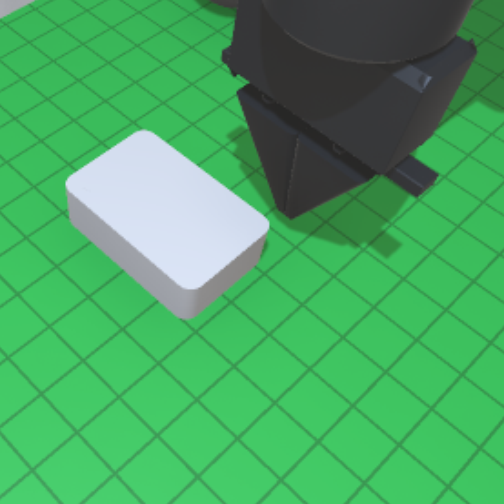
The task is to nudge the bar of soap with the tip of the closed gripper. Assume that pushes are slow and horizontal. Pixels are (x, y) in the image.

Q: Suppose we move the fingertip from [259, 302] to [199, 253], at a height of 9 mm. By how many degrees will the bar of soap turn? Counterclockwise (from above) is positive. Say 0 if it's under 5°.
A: 0

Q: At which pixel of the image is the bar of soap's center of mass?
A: [164, 220]

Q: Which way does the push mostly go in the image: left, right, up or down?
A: left
